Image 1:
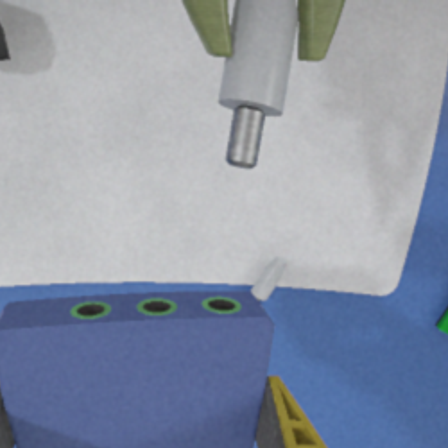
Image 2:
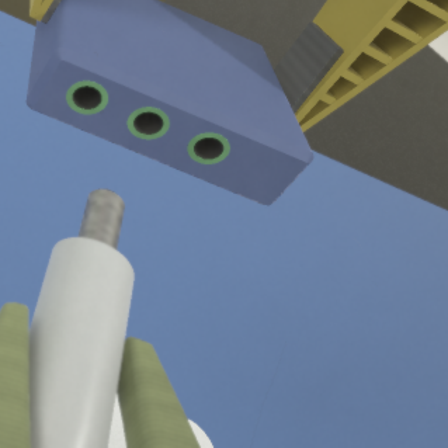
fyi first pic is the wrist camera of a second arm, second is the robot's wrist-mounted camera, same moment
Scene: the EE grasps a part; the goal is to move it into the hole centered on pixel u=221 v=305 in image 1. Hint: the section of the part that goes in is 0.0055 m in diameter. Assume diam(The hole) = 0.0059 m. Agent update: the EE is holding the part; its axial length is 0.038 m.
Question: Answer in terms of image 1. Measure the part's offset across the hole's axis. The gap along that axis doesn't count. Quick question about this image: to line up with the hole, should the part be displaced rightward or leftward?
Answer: It should be displaced leftward.
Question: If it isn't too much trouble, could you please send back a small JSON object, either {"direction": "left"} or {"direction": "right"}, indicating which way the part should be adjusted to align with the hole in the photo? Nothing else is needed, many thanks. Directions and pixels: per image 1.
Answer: {"direction": "left"}
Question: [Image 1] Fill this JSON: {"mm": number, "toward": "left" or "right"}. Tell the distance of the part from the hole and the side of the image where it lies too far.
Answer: {"mm": 1.7, "toward": "right"}
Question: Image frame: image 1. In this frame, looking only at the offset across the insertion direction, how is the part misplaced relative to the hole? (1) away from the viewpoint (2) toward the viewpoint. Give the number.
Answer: 2
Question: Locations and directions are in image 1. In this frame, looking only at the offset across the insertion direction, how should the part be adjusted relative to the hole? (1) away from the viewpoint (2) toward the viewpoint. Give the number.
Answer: 1
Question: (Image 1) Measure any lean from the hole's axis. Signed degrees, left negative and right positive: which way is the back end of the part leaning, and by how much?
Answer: +7°
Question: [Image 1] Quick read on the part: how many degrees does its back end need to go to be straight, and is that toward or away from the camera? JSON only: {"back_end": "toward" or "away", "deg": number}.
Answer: {"back_end": "toward", "deg": 11}
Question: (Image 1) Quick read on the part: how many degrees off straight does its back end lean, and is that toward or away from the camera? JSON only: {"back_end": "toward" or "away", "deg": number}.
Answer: {"back_end": "away", "deg": 11}
